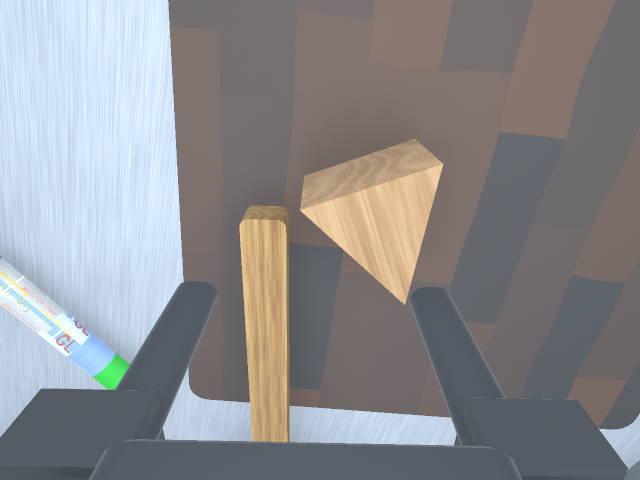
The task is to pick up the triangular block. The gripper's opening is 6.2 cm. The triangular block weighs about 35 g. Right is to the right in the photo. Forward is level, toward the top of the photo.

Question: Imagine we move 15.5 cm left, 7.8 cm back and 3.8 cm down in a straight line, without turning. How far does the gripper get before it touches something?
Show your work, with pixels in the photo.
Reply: Path of the gripper's tip: (313, 294) to (6, 384)
Height above the table: 6.7 cm to 2.9 cm
Nothing is in the way.
Answer: All the way
